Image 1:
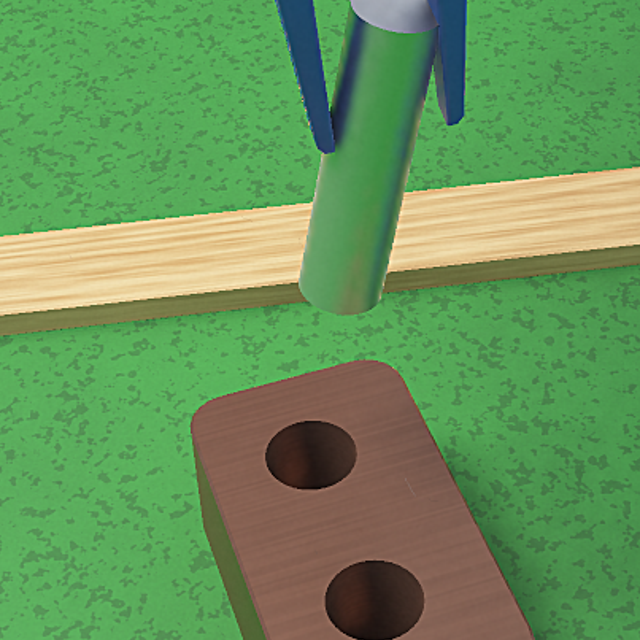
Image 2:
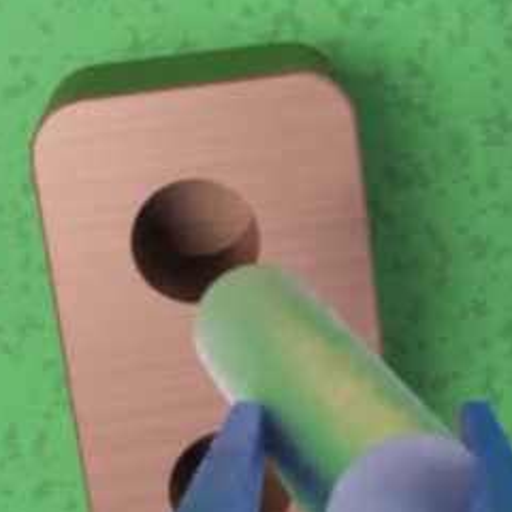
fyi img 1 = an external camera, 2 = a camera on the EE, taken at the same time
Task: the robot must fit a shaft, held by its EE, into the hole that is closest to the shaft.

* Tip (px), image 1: [340, 286]
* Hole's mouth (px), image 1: [311, 454]
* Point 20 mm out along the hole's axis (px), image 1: [306, 382]
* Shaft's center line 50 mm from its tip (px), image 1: [387, 55]
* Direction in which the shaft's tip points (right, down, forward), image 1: [-0.14, 0.79, 0.59]
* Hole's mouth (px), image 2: [195, 242]
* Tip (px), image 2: [258, 326]
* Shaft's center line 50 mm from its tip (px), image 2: [380, 479]
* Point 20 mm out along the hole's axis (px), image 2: [194, 280]
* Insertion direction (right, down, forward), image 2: [-0.10, -0.26, 0.96]
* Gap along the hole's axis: 42 mm
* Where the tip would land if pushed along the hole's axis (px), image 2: [249, 238]
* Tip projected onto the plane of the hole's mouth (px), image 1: [348, 446]

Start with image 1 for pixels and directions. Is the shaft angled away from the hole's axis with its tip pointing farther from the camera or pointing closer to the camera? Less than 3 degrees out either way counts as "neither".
neither

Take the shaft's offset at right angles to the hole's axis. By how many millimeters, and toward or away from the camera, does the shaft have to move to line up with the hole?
2 mm toward the camera.

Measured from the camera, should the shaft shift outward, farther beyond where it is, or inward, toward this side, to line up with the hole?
Inward

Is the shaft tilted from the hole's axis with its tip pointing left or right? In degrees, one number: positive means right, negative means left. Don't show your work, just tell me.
-11

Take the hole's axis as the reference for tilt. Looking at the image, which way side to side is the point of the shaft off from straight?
Left

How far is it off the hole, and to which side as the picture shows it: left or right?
7 mm to the right

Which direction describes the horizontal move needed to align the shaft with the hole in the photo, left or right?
Left
